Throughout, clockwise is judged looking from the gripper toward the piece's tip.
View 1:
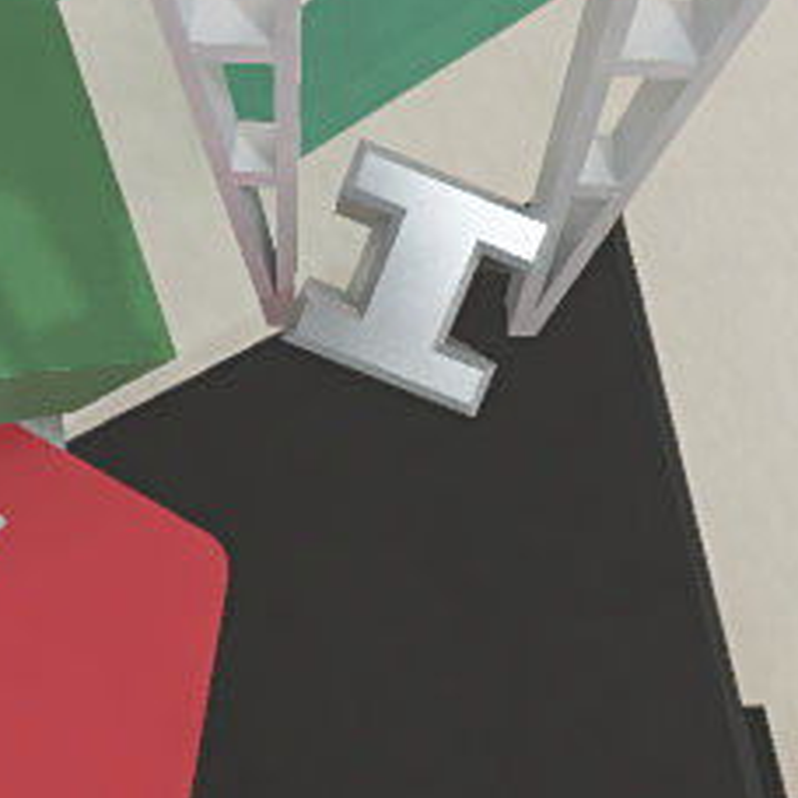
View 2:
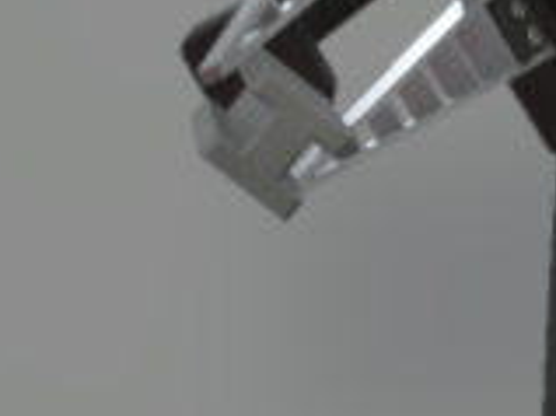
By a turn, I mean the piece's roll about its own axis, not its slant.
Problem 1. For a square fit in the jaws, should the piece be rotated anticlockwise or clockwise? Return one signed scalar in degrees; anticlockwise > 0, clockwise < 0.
20

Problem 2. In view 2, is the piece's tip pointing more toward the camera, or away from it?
toward
